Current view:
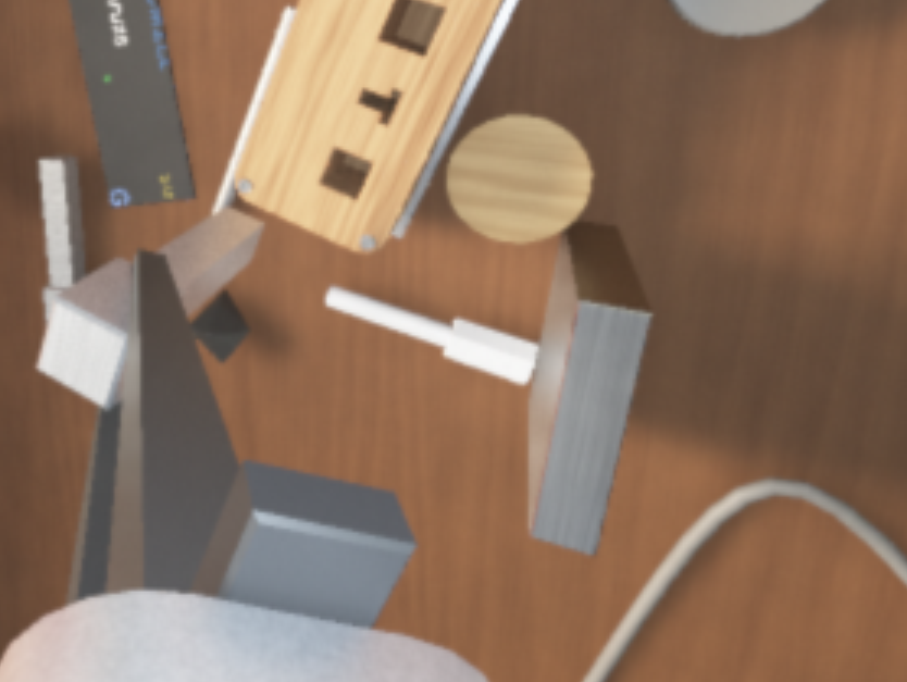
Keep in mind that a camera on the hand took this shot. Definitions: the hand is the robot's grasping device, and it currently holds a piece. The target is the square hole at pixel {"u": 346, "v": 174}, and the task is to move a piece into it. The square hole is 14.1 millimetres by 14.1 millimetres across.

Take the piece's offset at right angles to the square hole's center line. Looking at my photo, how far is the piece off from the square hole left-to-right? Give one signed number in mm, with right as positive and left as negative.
-25.1 mm
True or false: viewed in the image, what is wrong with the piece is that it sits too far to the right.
False
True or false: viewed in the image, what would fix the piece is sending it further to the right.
True
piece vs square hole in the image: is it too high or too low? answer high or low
low
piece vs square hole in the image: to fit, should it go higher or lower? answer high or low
high
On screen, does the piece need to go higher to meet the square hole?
Yes
